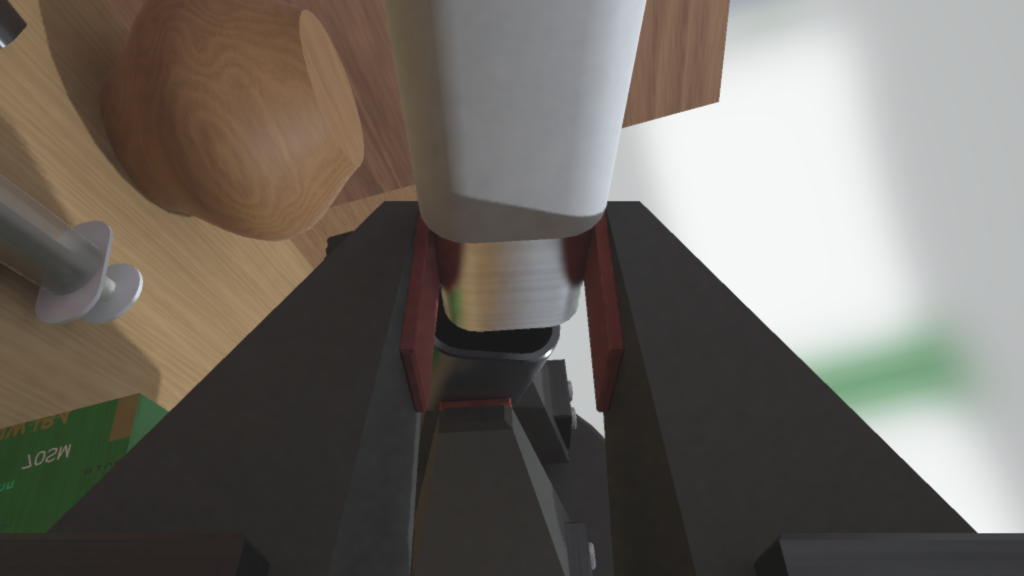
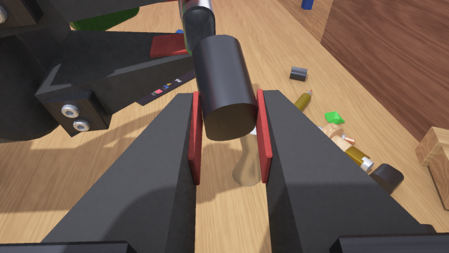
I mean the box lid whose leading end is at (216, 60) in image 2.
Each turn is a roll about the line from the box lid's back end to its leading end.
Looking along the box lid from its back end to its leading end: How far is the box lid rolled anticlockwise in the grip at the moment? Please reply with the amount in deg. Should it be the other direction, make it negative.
-2.2
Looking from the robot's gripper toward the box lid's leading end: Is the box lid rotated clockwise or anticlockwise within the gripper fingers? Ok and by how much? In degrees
2.2 deg clockwise
